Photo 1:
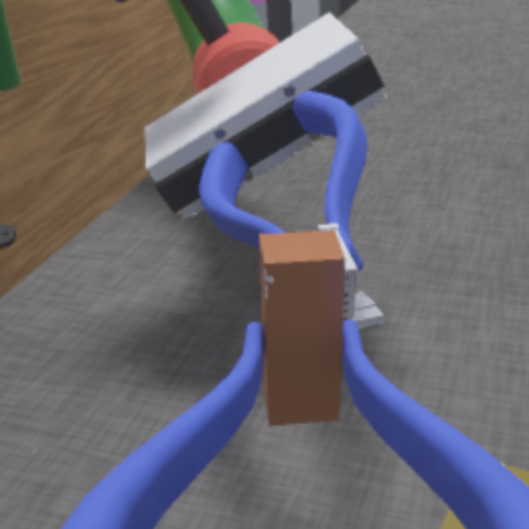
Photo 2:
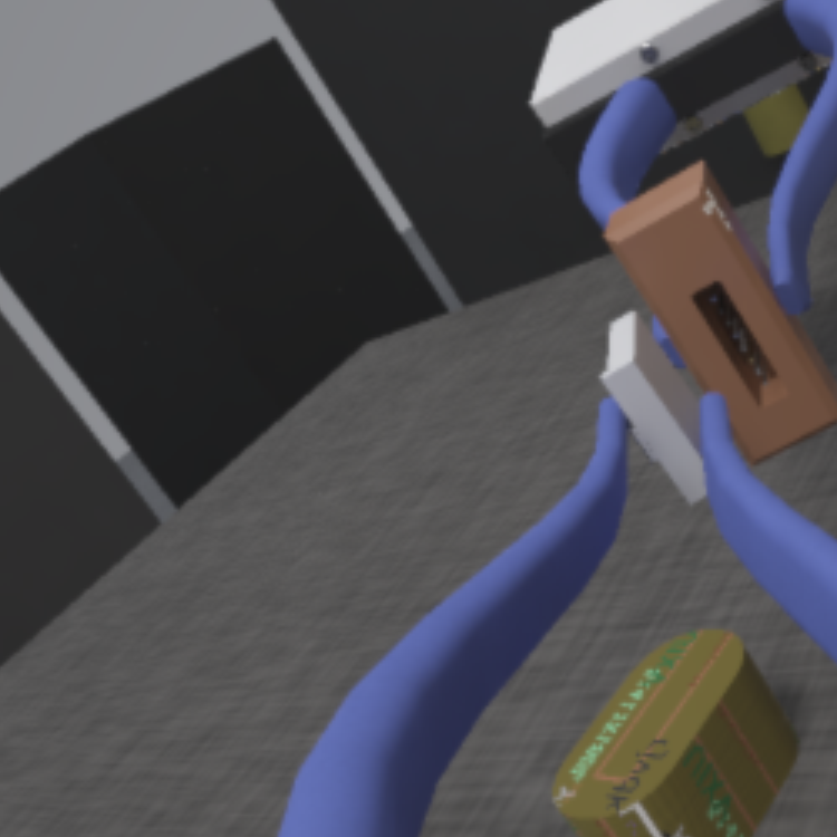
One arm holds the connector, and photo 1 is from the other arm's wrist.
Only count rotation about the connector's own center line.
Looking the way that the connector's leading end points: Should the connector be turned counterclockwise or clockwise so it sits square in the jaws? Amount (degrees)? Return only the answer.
30° clockwise
